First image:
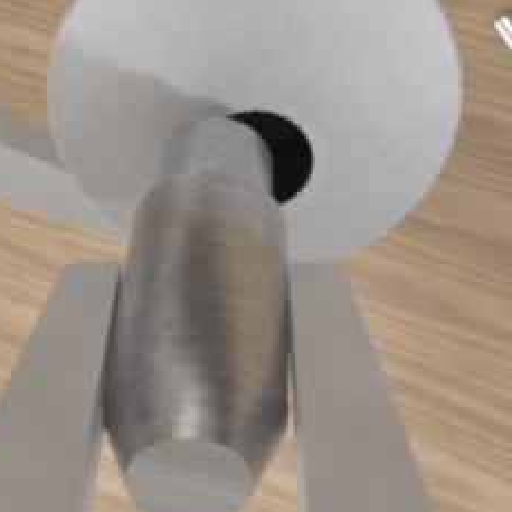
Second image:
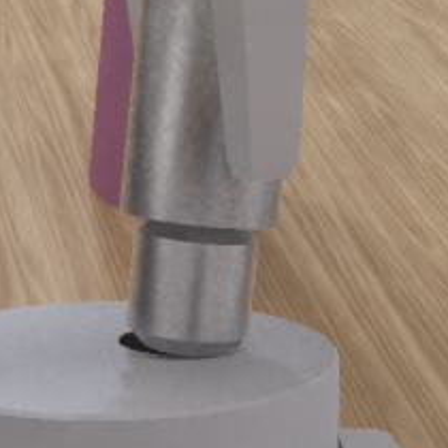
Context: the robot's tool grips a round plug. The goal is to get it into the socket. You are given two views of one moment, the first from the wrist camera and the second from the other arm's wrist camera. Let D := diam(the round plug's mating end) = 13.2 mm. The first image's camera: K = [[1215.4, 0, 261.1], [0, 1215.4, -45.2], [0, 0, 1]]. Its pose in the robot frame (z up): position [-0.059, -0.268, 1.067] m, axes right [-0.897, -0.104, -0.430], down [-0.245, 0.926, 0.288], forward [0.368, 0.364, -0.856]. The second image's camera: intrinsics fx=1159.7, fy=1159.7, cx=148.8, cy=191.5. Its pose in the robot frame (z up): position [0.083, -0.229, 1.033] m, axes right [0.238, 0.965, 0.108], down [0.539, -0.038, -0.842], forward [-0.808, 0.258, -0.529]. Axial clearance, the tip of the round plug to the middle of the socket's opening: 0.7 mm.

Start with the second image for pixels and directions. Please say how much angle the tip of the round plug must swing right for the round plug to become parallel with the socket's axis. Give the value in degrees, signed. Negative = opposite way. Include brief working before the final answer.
Tip at [185, 345]
30 mm back along its center line: [214, 64]
If it were straight, that would be at [183, 62]
The difference has a component of 30.9 px right
At about 9.63 px/mm, that's 30.9 / 9.63 = 3.2 mm
Its rear end leans asin(3.2 / 30) = 6° that way, so its tip points left
=> 6
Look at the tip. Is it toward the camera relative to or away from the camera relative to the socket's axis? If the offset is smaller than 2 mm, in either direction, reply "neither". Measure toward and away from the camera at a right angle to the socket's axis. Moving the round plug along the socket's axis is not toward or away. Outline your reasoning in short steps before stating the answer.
The second image: tip at [185, 345], socket at [179, 340]
The first image: tip at [215, 154], socket at [255, 160]
Let g be the gap along the axis, d the offset away from the second image's camera, and s the offset to the right in the second image
s ≈ 0.6 mm
In the second image it looks -0.6 mm out along the axis: 0.97 g + 0.24 d = -0.6
In the first image it looks -4.7 mm across the axis (right is positive): 0.92 d - 0.39 s = -4.7
Solving: g = 0.6 mm, d = -4.9 mm
=> toward
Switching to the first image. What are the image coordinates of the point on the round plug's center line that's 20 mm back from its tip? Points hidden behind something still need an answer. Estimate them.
[206, 272]
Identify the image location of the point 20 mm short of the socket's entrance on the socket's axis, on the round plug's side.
[256, 262]
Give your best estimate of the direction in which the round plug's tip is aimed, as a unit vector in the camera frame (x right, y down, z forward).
[0.01, -0.46, 0.89]
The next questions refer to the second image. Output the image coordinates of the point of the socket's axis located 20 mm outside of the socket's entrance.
[179, 160]
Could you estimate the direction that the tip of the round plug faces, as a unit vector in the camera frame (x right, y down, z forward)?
[-0.10, 0.99, 0.10]
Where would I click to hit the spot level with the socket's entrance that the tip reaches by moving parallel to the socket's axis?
[185, 351]
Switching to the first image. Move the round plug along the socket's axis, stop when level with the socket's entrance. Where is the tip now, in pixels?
[215, 151]
